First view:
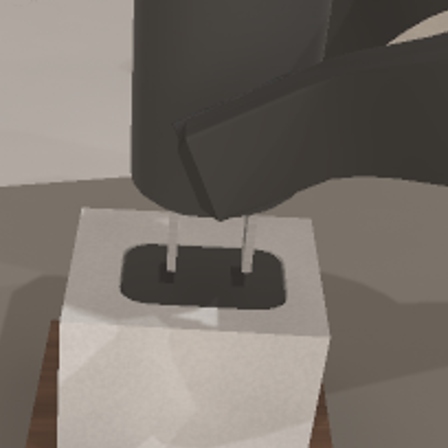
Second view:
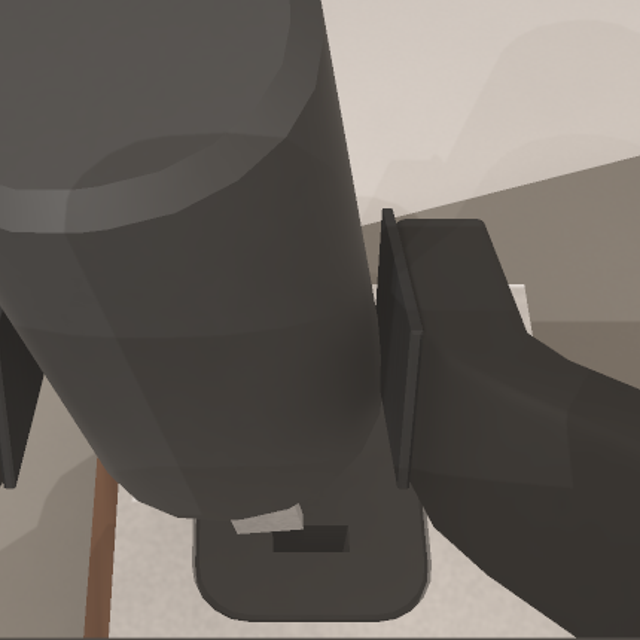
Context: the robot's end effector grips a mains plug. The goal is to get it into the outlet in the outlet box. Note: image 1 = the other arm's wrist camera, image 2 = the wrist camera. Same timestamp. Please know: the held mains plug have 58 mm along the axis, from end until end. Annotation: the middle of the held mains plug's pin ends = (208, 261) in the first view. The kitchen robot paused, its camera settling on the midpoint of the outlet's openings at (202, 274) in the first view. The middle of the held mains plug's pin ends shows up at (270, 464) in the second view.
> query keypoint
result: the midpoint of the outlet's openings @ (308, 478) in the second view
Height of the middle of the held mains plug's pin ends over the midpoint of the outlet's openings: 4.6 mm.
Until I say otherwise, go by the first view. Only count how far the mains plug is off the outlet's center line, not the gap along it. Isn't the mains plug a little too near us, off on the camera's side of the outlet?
Yes

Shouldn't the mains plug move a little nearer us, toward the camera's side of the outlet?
No

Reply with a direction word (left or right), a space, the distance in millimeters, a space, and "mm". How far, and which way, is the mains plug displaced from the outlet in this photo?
right 1 mm

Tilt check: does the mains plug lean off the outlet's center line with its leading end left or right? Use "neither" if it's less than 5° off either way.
neither

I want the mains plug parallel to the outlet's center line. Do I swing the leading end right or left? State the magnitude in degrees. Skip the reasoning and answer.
left, 1°

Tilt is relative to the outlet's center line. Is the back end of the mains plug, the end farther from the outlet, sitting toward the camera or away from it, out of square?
Toward the camera

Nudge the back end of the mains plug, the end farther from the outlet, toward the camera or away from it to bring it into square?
Away from it

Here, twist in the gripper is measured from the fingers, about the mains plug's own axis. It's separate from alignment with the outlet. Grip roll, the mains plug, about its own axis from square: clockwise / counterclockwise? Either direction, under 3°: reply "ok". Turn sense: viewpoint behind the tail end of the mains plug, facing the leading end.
ok

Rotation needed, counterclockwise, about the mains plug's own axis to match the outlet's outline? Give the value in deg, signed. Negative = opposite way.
0
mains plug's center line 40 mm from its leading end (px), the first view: (228, 38)
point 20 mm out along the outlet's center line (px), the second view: (319, 386)
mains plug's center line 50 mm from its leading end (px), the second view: (139, 125)
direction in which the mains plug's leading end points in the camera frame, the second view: [0.19, 0.58, 0.79]
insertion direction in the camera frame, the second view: [0.00, 0.57, 0.82]
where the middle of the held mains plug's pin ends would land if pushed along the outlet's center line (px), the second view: (269, 483)
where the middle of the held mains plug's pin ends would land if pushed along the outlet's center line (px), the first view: (205, 285)
